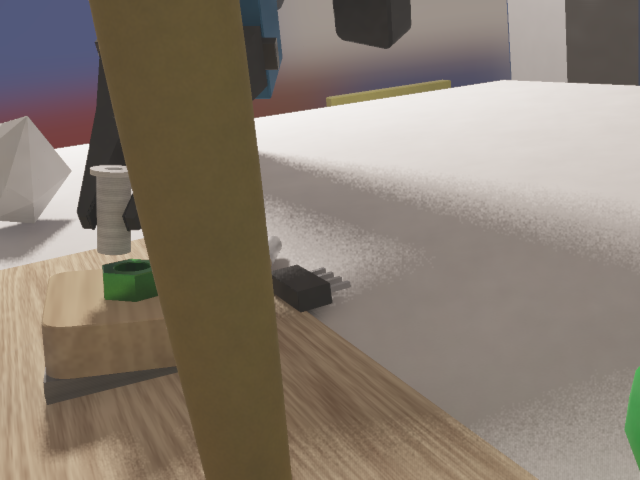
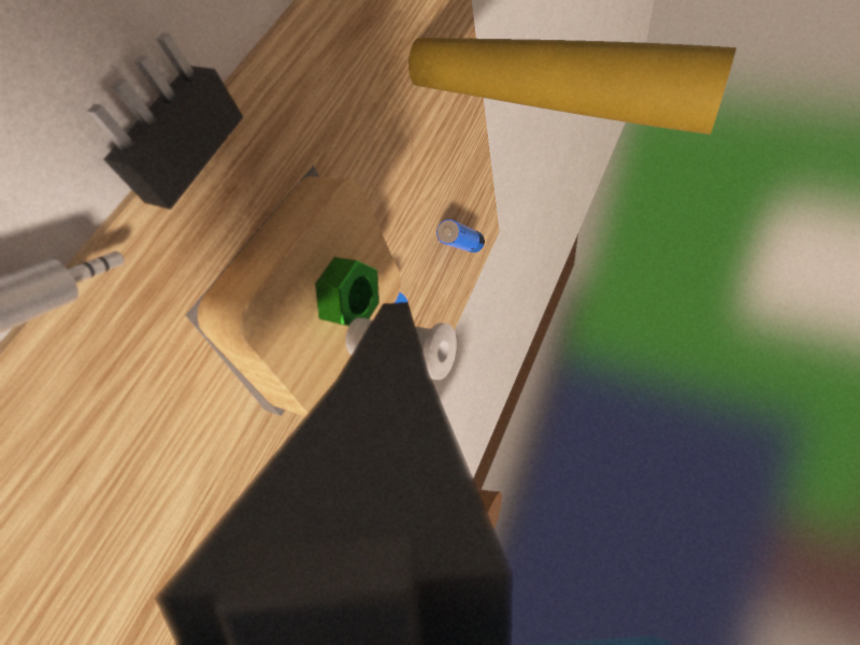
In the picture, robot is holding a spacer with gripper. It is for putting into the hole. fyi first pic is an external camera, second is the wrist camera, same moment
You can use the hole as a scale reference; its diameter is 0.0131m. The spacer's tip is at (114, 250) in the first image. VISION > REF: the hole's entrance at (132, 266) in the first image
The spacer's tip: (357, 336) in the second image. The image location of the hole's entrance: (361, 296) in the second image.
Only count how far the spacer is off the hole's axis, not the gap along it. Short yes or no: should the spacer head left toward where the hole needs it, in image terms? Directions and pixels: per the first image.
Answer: No
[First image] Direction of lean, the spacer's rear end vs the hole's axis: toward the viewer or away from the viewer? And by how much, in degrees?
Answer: 1° toward
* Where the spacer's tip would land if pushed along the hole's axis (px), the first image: (114, 259)
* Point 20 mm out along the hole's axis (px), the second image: (412, 305)
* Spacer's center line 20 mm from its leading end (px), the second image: (409, 345)
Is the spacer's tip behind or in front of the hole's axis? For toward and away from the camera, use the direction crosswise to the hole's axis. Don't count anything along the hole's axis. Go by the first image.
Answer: Behind
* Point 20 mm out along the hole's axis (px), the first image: (129, 213)
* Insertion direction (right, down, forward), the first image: [-0.01, 0.97, 0.23]
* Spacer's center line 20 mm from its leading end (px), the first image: (114, 200)
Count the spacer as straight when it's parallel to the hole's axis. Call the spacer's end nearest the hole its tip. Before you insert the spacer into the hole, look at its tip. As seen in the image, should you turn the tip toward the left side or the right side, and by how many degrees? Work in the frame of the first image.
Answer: The right side, 3 degrees
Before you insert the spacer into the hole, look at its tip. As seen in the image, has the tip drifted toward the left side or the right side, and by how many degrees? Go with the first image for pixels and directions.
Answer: The left side, 3 degrees
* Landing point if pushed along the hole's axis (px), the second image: (349, 335)
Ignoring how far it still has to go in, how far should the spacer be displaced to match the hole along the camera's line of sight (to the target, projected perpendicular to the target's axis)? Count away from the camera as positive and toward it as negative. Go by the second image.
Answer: +2 mm
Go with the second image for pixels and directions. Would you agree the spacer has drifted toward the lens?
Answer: Yes
